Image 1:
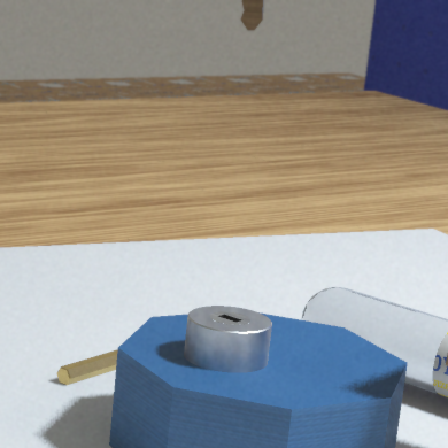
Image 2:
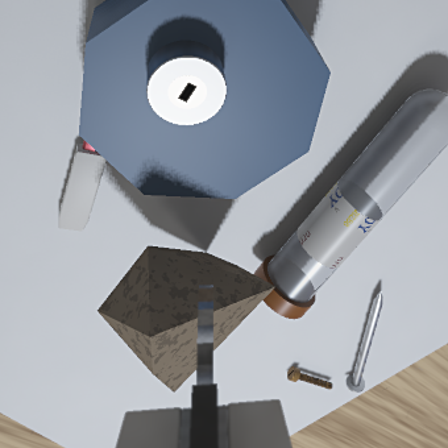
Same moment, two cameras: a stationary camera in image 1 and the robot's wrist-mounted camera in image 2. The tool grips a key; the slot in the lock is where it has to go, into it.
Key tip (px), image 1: (251, 29)
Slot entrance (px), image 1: (230, 318)
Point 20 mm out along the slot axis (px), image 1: (237, 254)
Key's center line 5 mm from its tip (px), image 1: (251, 12)
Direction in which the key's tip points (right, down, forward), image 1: [-0.03, 0.94, 0.34]
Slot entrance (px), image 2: (187, 92)
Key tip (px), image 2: (206, 288)
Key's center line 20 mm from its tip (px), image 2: (204, 375)
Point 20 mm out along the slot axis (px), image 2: (190, 124)
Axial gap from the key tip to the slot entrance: 86 mm
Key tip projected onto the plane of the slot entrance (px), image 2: (186, 83)
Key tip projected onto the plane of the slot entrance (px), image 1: (220, 317)
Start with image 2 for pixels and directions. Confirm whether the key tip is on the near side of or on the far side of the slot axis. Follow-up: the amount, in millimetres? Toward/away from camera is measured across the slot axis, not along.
3 mm to the near side
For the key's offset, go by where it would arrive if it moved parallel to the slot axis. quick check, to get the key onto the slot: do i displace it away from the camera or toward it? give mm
away from the camera, 3 mm
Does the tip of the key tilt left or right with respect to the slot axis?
Right
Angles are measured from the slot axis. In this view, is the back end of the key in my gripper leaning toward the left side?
Yes
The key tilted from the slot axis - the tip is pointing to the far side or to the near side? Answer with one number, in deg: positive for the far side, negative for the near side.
+4
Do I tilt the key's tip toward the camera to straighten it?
Yes.
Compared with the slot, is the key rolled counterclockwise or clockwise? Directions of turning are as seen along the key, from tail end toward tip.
Counterclockwise
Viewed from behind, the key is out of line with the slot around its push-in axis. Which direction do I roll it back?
Clockwise
